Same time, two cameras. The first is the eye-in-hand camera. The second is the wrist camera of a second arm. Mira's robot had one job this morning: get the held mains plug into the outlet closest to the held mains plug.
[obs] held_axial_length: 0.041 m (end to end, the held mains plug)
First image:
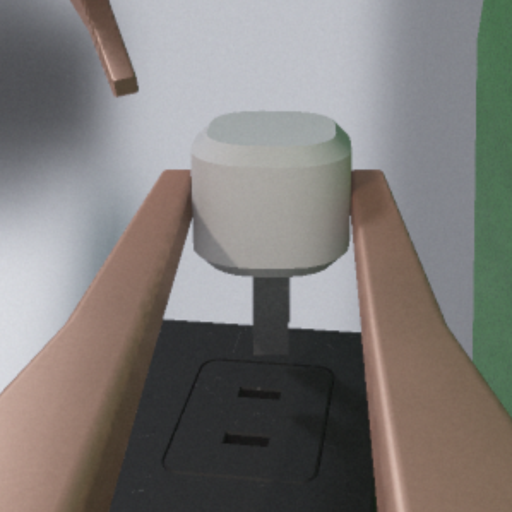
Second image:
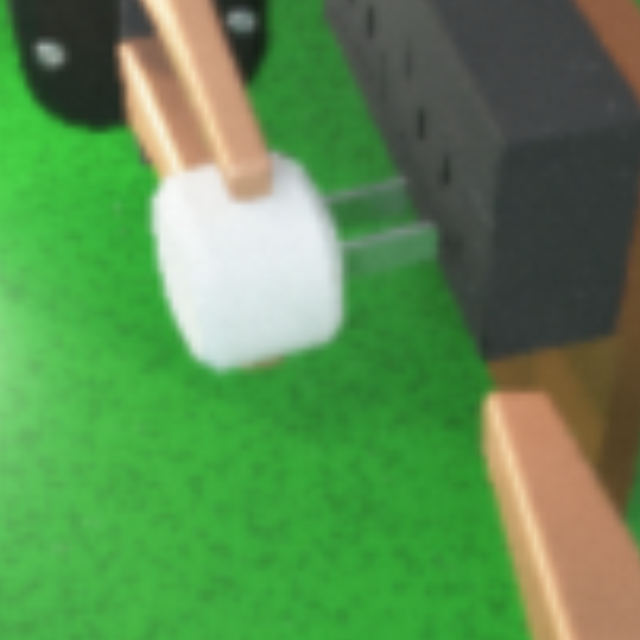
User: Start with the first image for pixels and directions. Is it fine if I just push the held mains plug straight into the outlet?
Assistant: Not yet. Tilt the held mains plug's back end 5° toward the viewer, pivoting on its tip. Turn it 7° clockwise, as seen from its back end. Shift the held mains plug 3.6 mm to the left and 13.7 mm toward the viewer. Then push it straight in.
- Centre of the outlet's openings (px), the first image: [254, 415]
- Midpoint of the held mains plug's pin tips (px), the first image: [272, 338]
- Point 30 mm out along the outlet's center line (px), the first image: [250, 262]
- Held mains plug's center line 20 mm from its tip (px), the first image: [272, 238]
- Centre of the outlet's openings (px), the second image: [433, 150]
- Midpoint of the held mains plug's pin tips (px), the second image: [420, 216]
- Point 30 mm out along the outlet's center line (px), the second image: [259, 181]
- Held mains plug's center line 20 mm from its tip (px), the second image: [303, 246]
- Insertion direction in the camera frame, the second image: [0.97, -0.19, 0.16]
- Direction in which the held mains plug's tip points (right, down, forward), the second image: [0.94, -0.25, 0.21]
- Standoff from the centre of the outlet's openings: 6.7 mm
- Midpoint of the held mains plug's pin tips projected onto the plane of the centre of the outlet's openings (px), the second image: [460, 209]
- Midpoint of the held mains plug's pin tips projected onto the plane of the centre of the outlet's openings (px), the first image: [272, 368]
